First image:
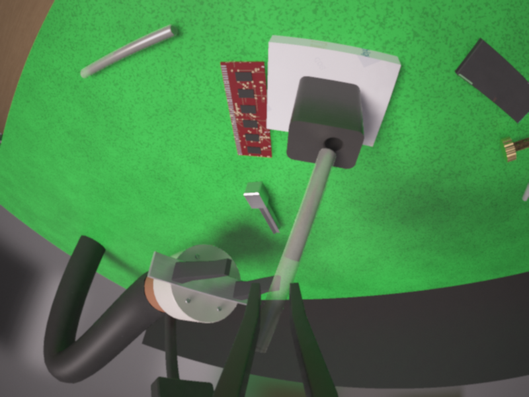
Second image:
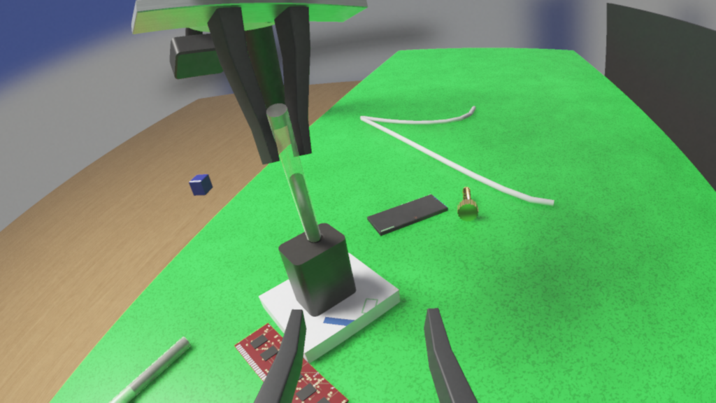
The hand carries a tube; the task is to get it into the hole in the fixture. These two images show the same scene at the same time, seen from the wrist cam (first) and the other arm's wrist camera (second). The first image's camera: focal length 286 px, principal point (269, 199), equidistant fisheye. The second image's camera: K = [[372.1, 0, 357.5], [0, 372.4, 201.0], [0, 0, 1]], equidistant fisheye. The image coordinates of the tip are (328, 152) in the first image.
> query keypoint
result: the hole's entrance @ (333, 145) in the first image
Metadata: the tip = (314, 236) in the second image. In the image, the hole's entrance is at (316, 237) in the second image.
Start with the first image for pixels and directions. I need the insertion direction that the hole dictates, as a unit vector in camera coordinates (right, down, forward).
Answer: [0.19, -0.79, 0.58]
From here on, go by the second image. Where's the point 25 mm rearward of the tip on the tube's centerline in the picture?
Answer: (307, 214)
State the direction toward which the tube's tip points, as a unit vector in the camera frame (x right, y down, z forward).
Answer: [0.06, 0.59, 0.80]
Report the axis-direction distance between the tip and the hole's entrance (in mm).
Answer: 3.5
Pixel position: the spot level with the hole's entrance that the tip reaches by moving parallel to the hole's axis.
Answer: (315, 241)
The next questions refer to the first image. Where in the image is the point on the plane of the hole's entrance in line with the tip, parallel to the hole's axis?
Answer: (328, 148)
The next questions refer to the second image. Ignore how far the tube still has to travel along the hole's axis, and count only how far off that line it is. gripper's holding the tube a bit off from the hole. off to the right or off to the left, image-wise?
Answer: to the left
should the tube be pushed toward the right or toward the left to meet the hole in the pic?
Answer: toward the right
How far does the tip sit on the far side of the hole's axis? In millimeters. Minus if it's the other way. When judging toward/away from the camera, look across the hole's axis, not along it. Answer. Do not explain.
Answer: -3.2
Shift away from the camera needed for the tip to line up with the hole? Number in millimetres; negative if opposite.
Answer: 3.2
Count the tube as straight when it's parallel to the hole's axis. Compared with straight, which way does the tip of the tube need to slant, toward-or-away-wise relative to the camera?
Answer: Toward the camera
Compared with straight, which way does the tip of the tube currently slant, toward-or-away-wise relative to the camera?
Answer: Away from the camera
